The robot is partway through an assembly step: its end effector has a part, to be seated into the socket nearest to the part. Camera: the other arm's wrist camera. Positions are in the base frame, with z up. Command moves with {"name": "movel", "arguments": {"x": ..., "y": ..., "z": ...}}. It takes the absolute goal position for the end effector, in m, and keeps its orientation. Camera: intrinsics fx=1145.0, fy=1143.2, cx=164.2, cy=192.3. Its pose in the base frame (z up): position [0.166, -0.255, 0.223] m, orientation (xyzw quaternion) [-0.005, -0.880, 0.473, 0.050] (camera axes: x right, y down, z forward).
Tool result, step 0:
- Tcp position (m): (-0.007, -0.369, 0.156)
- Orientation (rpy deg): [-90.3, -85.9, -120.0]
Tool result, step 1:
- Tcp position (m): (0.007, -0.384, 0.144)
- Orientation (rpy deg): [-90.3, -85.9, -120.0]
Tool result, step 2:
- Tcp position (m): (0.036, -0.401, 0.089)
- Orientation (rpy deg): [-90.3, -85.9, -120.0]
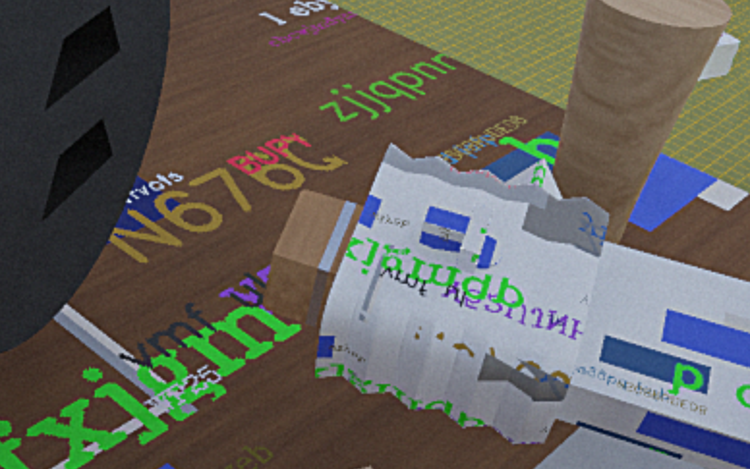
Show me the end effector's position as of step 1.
(0.007, -0.384, 0.144)
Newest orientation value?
[-90.3, -85.9, -120.0]
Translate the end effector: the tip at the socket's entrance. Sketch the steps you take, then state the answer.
Now at (0.036, -0.401, 0.089)
Move by (0.042, -0.025, 0.000)
x: 0.036 + 0.042 = 0.078
y: -0.401 - 0.025 = -0.426
z: 0.089 + 0.000 = 0.089
=> {"name": "movel", "arguments": {"x": 0.078, "y": -0.426, "z": 0.089}}
